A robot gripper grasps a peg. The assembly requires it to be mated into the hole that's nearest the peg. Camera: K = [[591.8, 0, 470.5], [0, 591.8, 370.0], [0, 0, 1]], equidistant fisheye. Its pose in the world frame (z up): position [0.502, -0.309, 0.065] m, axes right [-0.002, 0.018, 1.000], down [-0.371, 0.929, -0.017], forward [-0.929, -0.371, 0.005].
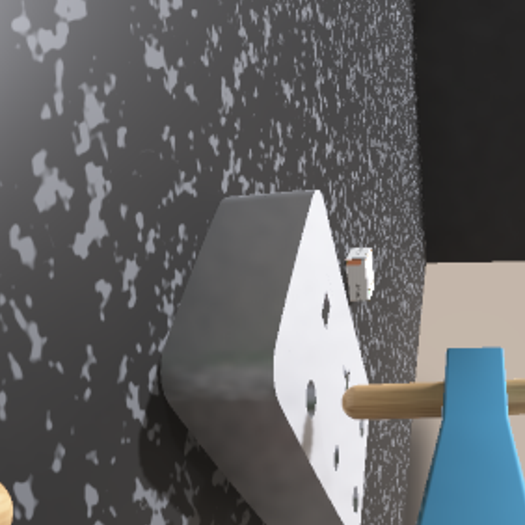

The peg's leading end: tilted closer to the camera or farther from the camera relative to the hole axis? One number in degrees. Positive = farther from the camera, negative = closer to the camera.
-1.0
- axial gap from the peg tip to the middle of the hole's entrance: 8 mm
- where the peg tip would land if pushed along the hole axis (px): [312, 403]
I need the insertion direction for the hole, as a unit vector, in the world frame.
[0.00, 0.00, -1.00]
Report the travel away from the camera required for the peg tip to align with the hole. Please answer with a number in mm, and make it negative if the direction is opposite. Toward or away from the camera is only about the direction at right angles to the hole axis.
-1
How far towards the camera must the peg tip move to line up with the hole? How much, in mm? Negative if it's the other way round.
1
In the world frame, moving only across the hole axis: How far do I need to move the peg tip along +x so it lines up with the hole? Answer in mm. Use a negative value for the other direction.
1
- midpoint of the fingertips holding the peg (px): [475, 391]
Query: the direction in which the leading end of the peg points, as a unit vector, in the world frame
[0.01, 0.02, -1.00]
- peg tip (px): [341, 403]
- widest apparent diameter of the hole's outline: 38 px
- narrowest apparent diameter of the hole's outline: 10 px
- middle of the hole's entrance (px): [311, 399]
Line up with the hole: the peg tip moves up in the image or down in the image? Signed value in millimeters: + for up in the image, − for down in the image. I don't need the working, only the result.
1
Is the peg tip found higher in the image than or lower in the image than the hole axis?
lower
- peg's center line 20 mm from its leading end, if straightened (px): [423, 402]
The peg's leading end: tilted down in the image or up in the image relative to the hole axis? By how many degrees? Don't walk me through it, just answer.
1.1° down
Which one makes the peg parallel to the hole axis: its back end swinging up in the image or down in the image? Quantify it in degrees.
1.1° down
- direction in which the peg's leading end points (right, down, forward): [-1.00, 0.04, -0.02]
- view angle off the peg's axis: 78.7°
